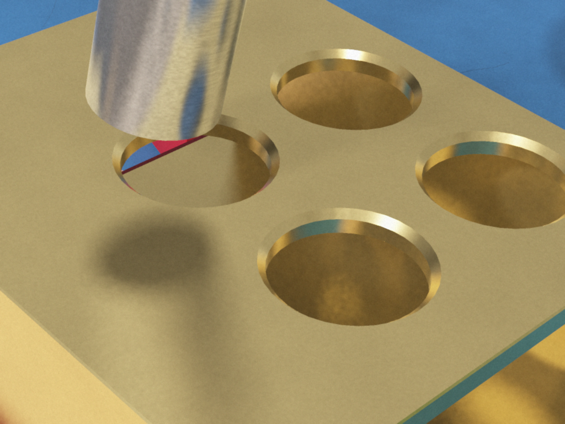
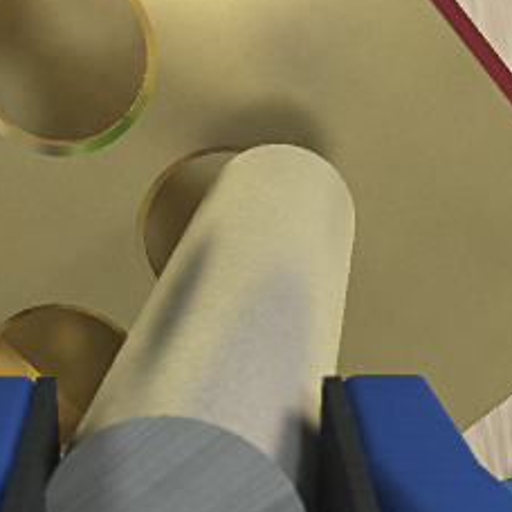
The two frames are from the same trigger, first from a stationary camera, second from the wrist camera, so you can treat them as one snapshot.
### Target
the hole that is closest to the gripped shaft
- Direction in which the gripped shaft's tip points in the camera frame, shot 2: [0.15, -0.46, 0.87]
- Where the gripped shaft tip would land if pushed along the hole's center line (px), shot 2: x=271, y=192
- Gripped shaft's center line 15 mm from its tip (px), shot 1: x=165, y=38
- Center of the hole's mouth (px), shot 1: x=196, y=157
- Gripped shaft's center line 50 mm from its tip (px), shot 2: x=247, y=316

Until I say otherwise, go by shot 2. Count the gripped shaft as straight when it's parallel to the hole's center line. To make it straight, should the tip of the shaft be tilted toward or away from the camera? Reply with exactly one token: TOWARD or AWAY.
TOWARD
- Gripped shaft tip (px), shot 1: x=153, y=100
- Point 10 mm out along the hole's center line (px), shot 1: x=197, y=119

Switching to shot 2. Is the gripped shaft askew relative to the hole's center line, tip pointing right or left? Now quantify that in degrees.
Right, 9°

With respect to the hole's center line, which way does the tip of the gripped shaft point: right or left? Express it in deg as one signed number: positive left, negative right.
-9
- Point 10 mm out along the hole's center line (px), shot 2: x=228, y=253

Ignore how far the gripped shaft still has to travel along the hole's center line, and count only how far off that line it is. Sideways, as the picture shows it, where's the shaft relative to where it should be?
Too far right

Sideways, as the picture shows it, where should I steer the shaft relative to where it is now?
Further left
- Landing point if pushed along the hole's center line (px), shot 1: x=154, y=180
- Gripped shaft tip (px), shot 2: x=278, y=221

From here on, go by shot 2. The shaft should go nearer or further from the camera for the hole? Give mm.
Further, 7.8 mm.
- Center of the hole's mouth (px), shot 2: x=227, y=238
